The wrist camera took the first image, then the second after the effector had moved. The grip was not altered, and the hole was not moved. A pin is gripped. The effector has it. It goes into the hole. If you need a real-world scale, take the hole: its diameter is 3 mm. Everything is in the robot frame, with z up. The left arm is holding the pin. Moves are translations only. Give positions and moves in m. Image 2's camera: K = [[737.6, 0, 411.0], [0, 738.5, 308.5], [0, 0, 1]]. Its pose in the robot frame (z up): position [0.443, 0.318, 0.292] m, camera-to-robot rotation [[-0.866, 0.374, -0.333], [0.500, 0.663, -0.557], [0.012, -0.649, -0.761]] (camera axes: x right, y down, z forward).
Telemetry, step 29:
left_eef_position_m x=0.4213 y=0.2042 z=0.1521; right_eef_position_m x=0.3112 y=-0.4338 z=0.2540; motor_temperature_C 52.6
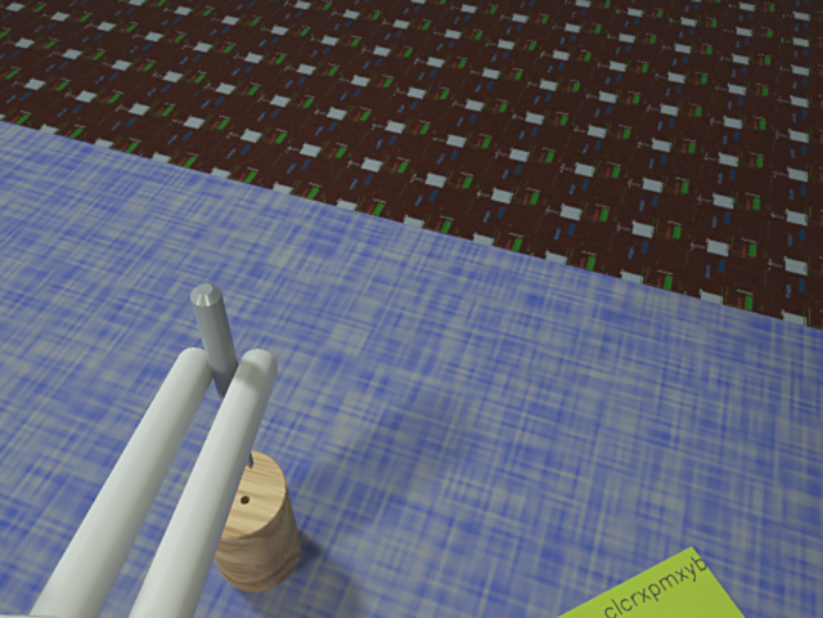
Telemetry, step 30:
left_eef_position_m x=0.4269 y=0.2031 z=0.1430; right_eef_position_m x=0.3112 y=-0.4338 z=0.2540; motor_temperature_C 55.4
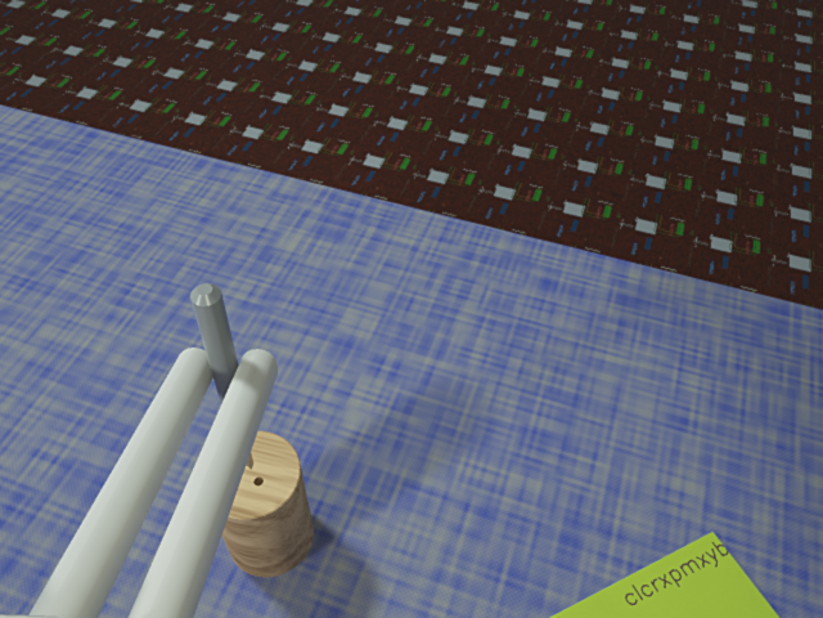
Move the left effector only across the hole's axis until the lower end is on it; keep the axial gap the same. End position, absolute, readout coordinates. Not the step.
x=0.4257 y=0.2014 z=0.1430
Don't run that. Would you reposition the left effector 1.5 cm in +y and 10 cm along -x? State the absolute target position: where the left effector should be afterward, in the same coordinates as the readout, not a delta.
x=0.3269 y=0.2181 z=0.1430
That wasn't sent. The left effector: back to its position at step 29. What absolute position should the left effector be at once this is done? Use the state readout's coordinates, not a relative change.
x=0.4213 y=0.2042 z=0.1521
